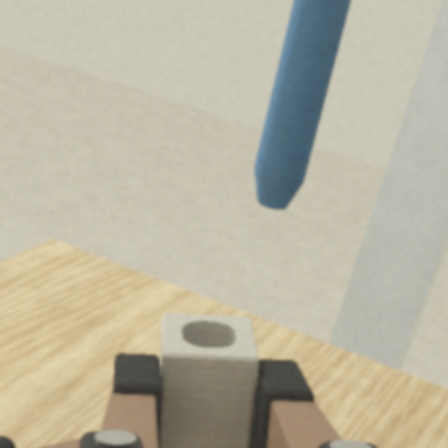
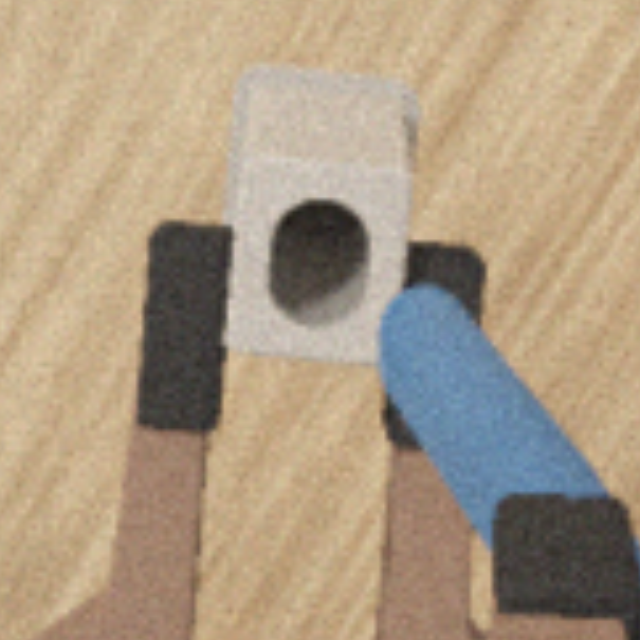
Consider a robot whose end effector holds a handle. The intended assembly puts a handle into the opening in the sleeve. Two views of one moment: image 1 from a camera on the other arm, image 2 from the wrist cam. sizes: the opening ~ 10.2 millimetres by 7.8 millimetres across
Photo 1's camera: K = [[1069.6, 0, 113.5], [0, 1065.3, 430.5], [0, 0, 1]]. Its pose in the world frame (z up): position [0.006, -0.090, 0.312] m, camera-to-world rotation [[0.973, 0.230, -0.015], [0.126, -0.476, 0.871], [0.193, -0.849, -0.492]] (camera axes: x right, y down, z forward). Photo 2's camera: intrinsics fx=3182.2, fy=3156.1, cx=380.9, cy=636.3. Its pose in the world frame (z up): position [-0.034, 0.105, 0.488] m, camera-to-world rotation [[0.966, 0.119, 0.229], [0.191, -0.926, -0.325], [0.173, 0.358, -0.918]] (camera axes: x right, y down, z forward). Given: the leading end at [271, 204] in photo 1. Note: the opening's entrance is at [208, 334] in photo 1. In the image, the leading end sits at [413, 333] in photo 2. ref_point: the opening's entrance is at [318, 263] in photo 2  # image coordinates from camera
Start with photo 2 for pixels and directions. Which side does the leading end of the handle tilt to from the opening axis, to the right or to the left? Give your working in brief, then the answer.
Leading end at [413, 333]
30 mm back along its center line: [491, 442]
If it were straight, that would be at [425, 440]
The difference has a component of 66.3 px to the right
At about 15.93 px/mm, that's 66.3 / 15.93 = 4.2 mm
Its rear end leans asin(4.2 / 30) = 8° that way, so its leading end points to the left
So: Left
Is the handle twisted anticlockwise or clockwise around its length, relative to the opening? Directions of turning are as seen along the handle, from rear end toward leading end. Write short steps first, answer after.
Across its leading end, its midline runs from [387, 334] to [439, 333]
Matched to the opening, that would run from [387, 331] to [439, 335]
So it's rolled about 5° anticlockwise
So: Anticlockwise
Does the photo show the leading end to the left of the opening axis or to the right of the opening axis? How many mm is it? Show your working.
Leading end at [413, 333], opening at [318, 263]
Gap along the axis ≈ 19.4 mm
Pushed straight in, it lands at [406, 277]
Its miss has a component of 87.9 px to the right
Scale that way ≈ 12.93 px/mm
Offset = 87.9 / 12.93 = 6.8 mm
So: Right, 6.8 mm
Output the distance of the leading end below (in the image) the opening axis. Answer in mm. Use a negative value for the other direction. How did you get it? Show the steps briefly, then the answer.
Leading end at [413, 333], opening at [318, 263]
Gap along the axis ≈ 19.4 mm
Pushed straight in, it lands at [406, 277]
Its miss has a component of 14.4 px toward the bottom of the picture
Scale that way ≈ 12.63 px/mm
Offset = 14.4 / 12.63 = 1.1 mm
So: 1.1
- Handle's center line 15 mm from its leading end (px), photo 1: [299, 90]
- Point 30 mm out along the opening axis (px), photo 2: [317, 352]
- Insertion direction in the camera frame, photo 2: [-0.02, -0.32, 0.95]
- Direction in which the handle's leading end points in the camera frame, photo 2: [-0.16, -0.32, 0.93]
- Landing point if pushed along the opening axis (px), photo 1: [257, 337]
